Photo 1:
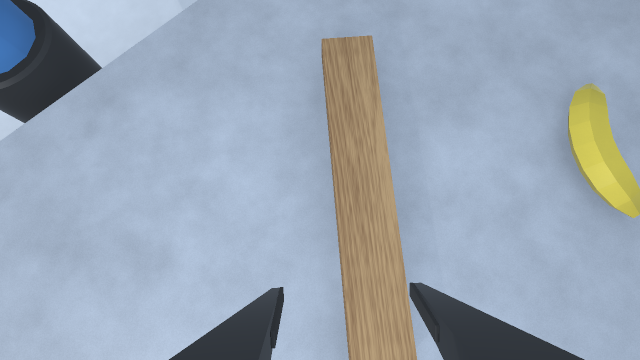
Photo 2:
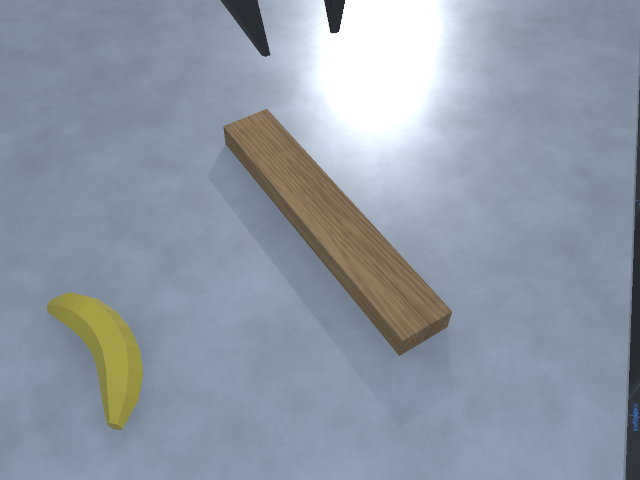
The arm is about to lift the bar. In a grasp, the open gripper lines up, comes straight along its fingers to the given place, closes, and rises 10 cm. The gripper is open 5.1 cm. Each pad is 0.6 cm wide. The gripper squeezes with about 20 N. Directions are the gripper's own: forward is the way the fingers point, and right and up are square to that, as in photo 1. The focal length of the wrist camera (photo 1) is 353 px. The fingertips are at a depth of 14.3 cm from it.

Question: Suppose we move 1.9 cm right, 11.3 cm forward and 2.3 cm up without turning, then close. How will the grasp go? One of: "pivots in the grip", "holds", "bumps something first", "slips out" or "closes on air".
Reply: holds

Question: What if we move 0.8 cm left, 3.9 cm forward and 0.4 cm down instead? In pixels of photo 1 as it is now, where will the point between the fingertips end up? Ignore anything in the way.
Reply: (324, 263)

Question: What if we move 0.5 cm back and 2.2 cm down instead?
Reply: (348, 347)

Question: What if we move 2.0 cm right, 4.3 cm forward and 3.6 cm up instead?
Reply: (376, 184)

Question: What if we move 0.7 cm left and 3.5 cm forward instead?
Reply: (326, 259)
